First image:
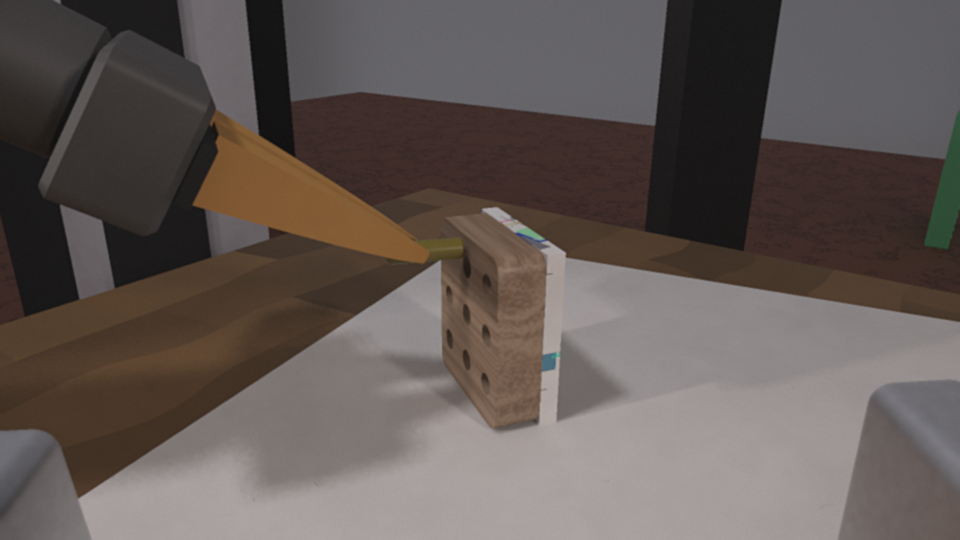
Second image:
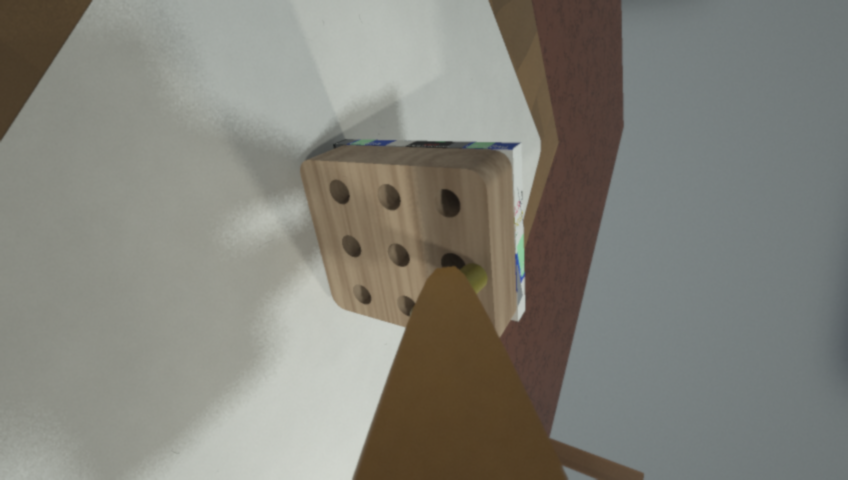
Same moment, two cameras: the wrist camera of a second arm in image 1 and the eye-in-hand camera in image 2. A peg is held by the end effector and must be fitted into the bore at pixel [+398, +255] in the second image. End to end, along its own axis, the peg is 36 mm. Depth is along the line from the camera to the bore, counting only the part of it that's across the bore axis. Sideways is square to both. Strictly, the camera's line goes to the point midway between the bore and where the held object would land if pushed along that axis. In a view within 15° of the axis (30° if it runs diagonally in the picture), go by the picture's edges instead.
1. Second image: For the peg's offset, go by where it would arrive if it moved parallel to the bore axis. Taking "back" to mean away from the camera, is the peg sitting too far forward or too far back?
too far forward
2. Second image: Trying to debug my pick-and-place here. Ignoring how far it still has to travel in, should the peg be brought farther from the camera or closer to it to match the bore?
Farther
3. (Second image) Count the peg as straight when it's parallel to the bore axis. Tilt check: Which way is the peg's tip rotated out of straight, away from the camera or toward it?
The tip is rotated 5° away from the camera.
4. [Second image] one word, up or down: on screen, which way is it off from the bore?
down
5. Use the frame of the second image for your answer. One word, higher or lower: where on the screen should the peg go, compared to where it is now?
higher
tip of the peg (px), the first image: (462, 247)
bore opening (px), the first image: (466, 314)
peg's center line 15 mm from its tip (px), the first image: (431, 250)
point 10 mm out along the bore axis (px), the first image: (447, 317)
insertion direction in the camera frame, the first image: [0.93, -0.13, 0.35]
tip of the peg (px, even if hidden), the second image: (475, 274)
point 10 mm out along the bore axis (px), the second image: (383, 267)
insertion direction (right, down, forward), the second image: [0.50, -0.42, 0.75]
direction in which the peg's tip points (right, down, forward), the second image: [0.52, -0.30, 0.80]
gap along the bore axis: 2.3 mm
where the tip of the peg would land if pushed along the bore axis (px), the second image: (478, 271)
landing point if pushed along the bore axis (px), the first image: (467, 247)
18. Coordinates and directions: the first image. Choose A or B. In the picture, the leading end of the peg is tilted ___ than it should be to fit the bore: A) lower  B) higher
A
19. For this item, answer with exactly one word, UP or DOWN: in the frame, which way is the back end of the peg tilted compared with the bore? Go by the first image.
UP
